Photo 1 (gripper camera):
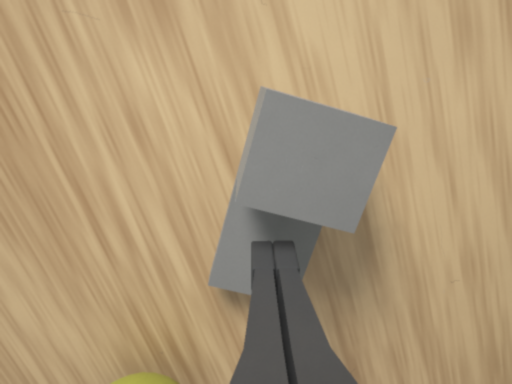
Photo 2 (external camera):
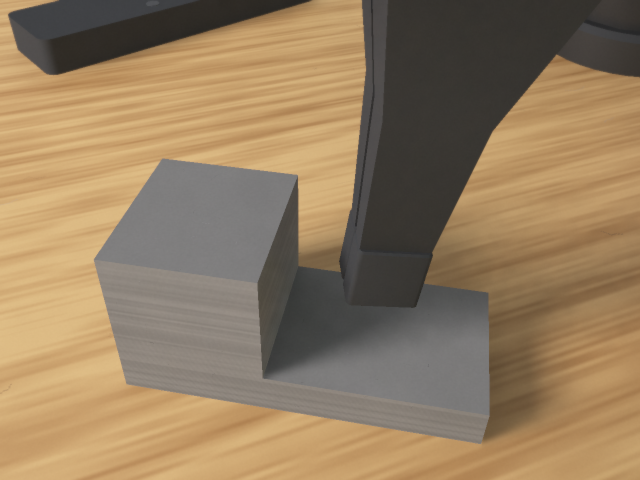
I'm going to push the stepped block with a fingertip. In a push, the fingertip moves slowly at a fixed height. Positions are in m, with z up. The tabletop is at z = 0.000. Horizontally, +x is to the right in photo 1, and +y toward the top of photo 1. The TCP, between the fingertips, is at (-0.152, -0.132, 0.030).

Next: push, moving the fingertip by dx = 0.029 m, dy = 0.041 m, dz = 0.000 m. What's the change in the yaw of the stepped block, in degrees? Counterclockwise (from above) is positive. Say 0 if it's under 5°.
16

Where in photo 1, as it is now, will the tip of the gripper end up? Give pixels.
(350, 160)

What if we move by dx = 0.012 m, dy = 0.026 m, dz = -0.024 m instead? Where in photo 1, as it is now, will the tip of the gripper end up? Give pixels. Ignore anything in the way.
(294, 181)

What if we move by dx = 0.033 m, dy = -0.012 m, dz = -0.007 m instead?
(344, 272)

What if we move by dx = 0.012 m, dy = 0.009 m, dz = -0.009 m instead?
(298, 230)

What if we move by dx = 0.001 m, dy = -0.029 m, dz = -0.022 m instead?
(270, 286)

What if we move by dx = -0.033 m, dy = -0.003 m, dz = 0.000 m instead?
(193, 266)

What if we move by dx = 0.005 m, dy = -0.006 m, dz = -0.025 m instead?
(277, 243)

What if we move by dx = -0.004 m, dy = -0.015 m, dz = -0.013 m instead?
(260, 273)
